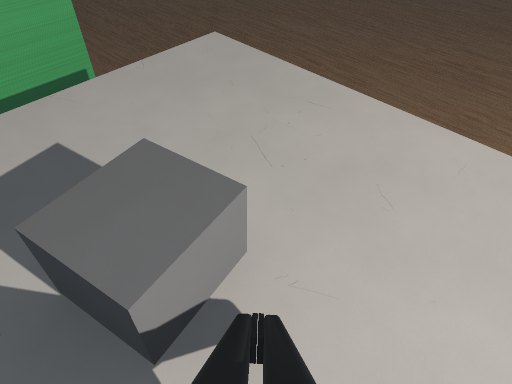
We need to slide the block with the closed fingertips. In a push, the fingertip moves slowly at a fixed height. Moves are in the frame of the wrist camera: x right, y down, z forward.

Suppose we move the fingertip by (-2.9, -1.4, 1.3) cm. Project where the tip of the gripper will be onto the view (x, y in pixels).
(187, 279)

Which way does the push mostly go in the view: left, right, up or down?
left

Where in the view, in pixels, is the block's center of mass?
(148, 241)

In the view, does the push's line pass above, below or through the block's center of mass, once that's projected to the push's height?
Through it

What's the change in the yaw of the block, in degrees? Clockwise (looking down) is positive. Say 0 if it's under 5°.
0

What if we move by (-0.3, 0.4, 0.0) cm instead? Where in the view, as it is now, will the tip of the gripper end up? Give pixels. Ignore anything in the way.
(251, 334)

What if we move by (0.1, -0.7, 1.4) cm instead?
(259, 295)

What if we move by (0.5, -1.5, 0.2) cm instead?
(269, 284)

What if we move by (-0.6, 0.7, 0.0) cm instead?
(243, 343)

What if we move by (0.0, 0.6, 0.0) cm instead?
(257, 340)
